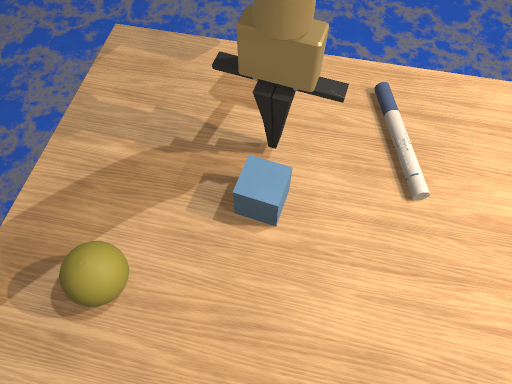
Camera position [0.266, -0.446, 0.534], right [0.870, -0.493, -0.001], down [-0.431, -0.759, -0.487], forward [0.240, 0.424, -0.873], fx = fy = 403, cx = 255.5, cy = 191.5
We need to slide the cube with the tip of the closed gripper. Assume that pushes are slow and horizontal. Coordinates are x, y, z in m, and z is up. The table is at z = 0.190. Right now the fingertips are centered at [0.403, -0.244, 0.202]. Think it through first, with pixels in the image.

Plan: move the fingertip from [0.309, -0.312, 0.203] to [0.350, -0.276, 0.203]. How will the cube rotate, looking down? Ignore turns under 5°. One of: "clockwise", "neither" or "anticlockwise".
Center of mass: [262, 191]
Path: [223, 238] to [244, 188]
Looking along the push, its line passes 0.019 m left of the center of mass.
Pushing on the left turns it clockwise.
Answer: clockwise
